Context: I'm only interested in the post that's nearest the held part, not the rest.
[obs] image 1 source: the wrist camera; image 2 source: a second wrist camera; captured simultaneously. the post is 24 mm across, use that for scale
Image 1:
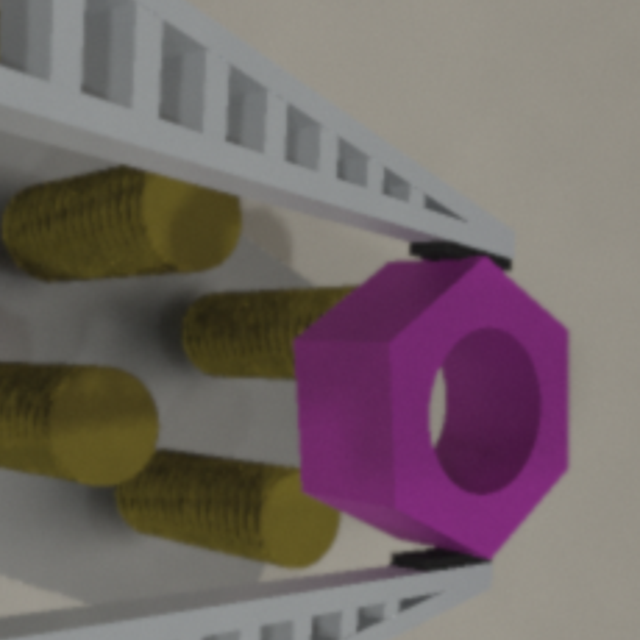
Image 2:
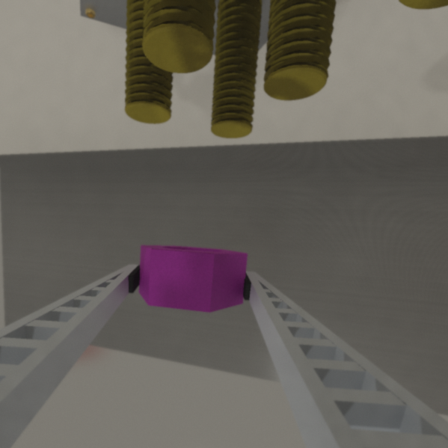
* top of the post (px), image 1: (107, 426)
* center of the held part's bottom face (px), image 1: (392, 404)
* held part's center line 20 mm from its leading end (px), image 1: (486, 411)
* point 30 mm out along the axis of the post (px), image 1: (195, 437)
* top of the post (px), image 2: (177, 54)
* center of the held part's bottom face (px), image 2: (192, 248)
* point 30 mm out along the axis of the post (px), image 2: (173, 149)
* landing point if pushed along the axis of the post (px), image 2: (201, 78)
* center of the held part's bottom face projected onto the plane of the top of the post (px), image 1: (171, 389)

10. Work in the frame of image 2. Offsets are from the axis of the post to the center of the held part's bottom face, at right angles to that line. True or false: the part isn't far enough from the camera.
False

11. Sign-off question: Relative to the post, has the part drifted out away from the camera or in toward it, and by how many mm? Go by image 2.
Out away from the camera, 13 mm

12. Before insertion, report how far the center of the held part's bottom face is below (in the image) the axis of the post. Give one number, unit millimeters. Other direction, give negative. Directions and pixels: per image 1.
-8

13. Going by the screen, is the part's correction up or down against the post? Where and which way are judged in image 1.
The correction is down on the screen.
